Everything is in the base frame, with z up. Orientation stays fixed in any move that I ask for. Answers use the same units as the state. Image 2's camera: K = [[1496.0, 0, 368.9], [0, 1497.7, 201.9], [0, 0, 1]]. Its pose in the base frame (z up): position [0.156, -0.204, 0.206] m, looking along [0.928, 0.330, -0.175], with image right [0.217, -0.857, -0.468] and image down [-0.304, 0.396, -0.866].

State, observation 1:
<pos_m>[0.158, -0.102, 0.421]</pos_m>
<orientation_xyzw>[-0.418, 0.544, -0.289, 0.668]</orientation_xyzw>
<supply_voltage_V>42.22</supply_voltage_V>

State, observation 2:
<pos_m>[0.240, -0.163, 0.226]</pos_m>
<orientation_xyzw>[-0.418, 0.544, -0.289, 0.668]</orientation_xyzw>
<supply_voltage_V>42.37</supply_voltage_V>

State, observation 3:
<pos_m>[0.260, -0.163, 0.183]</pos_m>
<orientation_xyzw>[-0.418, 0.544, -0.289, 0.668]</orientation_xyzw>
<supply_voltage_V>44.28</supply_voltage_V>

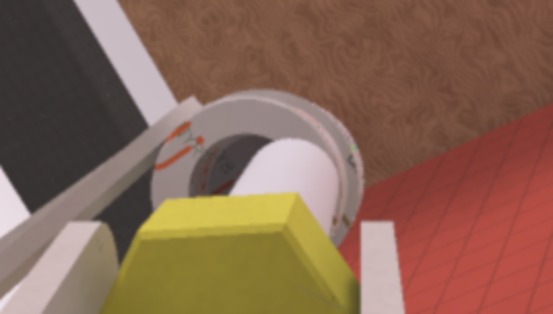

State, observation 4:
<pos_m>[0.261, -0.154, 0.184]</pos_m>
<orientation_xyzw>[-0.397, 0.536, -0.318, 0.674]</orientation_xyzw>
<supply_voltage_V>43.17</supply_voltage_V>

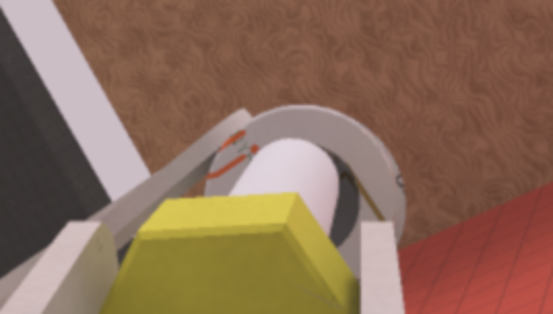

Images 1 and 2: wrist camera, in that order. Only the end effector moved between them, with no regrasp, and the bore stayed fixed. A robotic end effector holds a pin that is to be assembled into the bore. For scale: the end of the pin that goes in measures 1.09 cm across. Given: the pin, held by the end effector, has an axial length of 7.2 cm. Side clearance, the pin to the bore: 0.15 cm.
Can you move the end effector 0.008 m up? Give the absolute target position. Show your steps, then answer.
Now at [0.261, -0.154, 0.184]
Move by [0.000, 0.000, 0.008]
x: 0.261 + 0.000 = 0.261
y: -0.154 + 0.000 = -0.154
z: 0.184 + 0.008 = 0.192
Final answer: [0.261, -0.154, 0.192]
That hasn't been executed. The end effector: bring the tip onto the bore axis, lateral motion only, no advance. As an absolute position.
[0.261, -0.154, 0.182]
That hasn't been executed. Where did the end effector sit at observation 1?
[0.158, -0.102, 0.421]
